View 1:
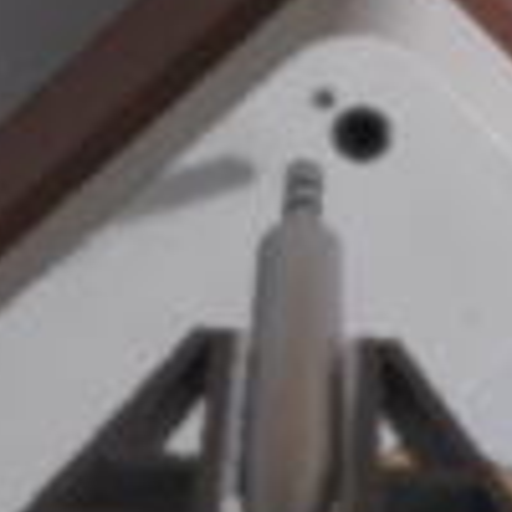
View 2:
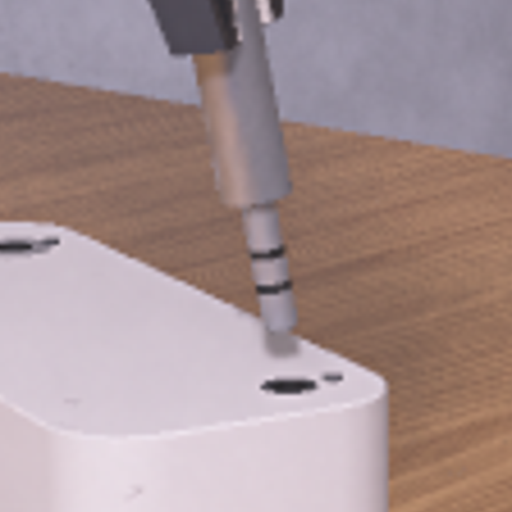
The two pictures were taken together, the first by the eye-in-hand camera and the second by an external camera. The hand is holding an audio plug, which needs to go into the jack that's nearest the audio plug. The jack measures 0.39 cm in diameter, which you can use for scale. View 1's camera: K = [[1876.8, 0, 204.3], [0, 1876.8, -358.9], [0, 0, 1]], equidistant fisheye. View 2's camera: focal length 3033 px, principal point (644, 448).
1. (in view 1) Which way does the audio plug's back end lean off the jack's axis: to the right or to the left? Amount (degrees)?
Right, 6°

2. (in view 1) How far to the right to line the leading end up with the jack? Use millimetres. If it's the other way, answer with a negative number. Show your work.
Leading end at (304, 172), jack at (361, 134)
Gap along the axis ≈ 4.5 mm
Pushed straight in, it lands at (309, 154)
Its miss has a component of 45.6 px to the left
Scale that way ≈ 10.97 px/mm
Offset = 45.6 / 10.97 = 4.2 mm
Final answer: 4.2

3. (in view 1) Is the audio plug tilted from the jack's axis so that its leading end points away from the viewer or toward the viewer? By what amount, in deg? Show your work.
If it were straight, the audio plug would be seen about 22° from end-on
It's seen about 29° from end-on
Its back end leans 29 - 22 = 7° away from the viewer, so its leading end points toward the viewer
Final answer: Toward, 7°

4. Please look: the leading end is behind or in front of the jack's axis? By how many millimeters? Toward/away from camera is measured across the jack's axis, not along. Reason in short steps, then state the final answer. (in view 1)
View 1: leading end at (304, 172), jack at (361, 134)
View 2: leading end at (282, 328), jack at (289, 386)
Let g be the gap along the axis, d the offset away from view 1's camera, and s the offset to the right in view 1
s ≈ -4.2 mm
In view 1 it looks 4.3 mm out along the axis: 0.35 g + 0.94 d + 0.03 s = 4.3
In view 2 it looks 5.8 mm out along the axis: 0.96 g + 0.13 d - 0.24 s = 5.8
Solving: g = 4.6 mm, d = 3.0 mm
Final answer: Behind, 3.0 mm

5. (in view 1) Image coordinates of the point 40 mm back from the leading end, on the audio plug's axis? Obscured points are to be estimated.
(289, 444)

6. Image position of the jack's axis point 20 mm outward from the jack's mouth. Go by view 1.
(343, 218)

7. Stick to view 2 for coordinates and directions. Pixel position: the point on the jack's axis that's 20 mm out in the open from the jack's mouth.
(285, 188)

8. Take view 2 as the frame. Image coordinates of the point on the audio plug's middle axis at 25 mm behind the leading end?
(236, 87)

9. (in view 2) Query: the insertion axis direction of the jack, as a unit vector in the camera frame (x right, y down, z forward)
[-0.01, 0.96, 0.29]

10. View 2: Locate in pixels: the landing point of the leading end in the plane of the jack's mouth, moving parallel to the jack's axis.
(283, 372)
